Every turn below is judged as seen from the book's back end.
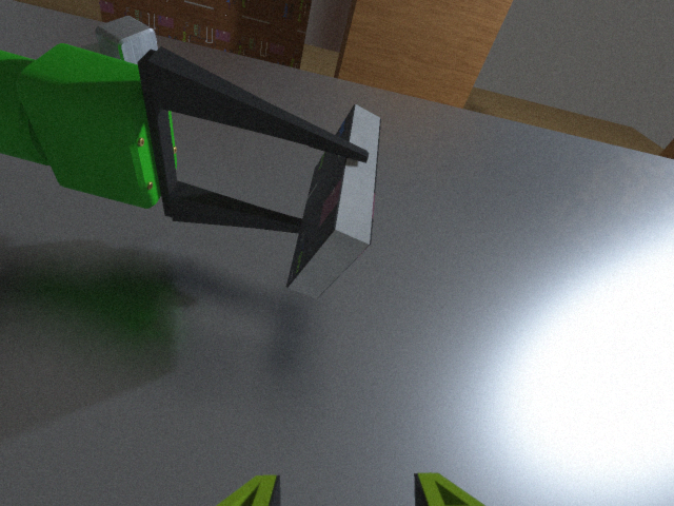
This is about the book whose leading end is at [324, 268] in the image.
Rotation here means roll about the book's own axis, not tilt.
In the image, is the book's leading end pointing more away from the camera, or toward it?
toward
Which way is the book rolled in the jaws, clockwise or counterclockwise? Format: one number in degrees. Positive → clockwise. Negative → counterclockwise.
-14
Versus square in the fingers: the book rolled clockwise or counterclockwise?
counterclockwise
